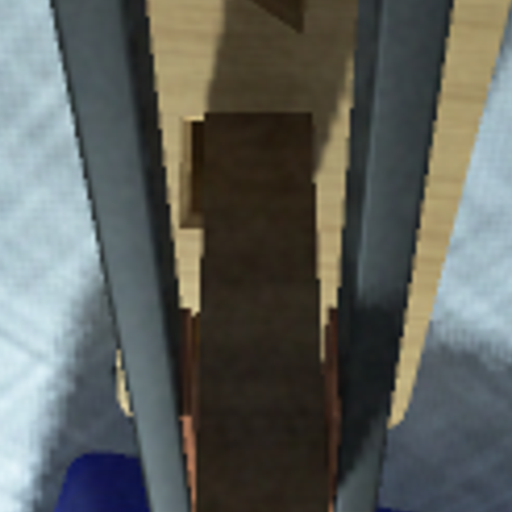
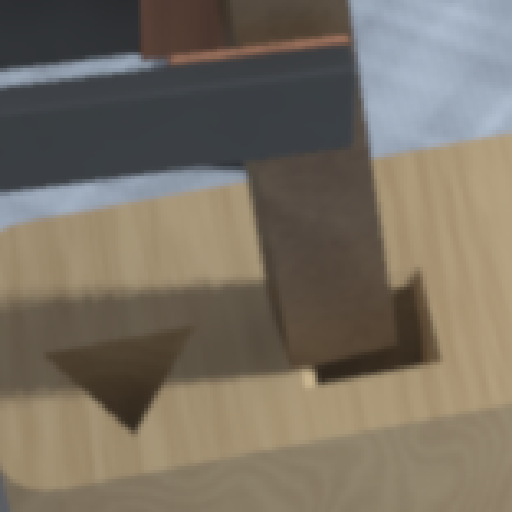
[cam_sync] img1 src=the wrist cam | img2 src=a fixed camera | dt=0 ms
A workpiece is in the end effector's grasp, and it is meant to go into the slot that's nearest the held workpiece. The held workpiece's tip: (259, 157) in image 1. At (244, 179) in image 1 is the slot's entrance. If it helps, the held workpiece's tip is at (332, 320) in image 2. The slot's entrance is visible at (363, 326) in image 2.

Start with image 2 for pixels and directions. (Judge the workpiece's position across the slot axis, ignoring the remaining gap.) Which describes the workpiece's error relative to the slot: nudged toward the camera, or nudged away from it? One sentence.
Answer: It's nudged away from the camera.
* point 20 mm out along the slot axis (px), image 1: (247, 268)
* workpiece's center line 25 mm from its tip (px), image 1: (260, 272)
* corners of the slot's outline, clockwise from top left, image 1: (192, 127), (303, 134), (292, 226), (189, 220)
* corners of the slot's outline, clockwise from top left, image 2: (298, 297), (410, 276), (429, 356), (315, 377)
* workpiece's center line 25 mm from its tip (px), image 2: (314, 203)
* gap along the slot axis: 0 mm
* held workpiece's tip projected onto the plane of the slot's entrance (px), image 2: (332, 322)
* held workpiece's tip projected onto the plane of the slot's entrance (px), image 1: (259, 155)
